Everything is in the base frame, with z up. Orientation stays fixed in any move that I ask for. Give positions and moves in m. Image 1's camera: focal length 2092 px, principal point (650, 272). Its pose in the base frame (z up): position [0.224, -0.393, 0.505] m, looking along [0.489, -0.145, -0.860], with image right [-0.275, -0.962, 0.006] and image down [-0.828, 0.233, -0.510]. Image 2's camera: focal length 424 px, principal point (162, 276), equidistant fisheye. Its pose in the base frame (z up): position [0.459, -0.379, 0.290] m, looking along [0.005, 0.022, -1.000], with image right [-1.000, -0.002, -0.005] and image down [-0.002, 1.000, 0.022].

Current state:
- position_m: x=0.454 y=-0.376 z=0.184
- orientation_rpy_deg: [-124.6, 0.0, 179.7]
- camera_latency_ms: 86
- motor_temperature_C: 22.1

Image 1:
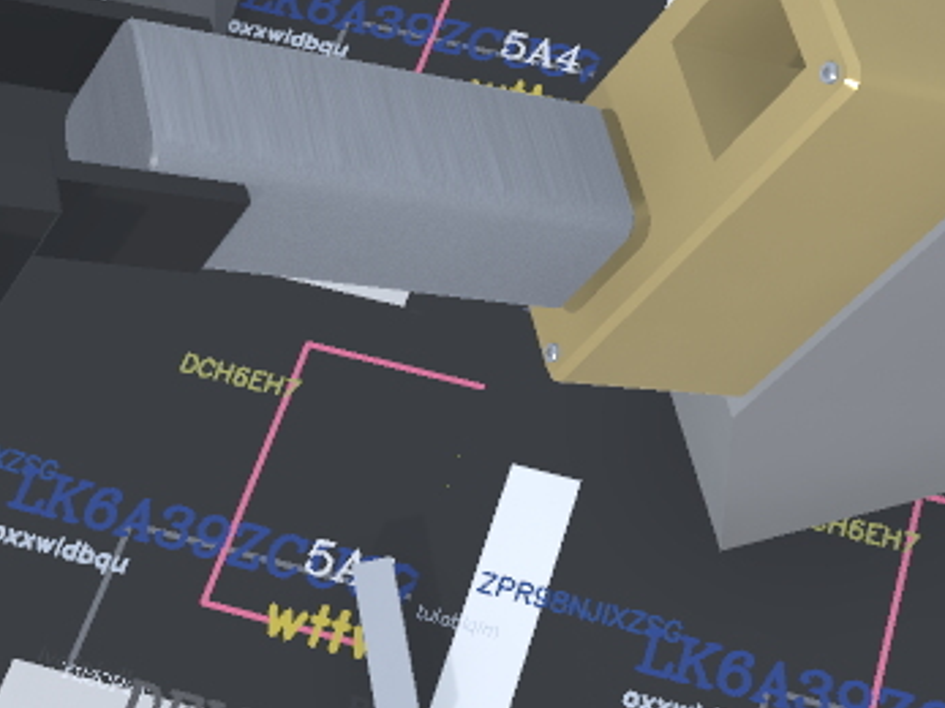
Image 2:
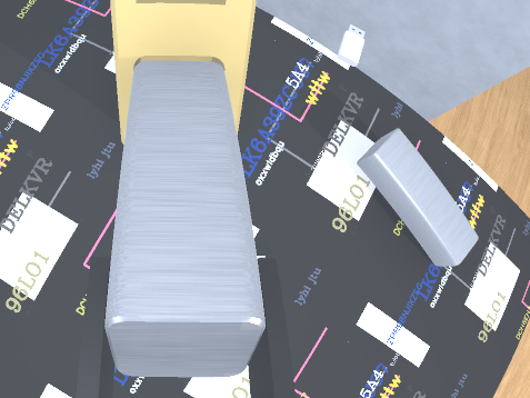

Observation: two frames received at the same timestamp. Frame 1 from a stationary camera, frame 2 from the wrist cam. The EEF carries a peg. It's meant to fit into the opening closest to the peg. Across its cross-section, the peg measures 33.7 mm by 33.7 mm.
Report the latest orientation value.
[-124.6, 0.0, 179.7]
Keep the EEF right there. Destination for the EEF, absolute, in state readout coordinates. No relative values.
x=0.454 y=-0.376 z=0.184
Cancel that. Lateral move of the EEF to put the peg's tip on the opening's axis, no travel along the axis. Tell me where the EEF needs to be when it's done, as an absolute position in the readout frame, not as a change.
x=0.454 y=-0.376 z=0.184
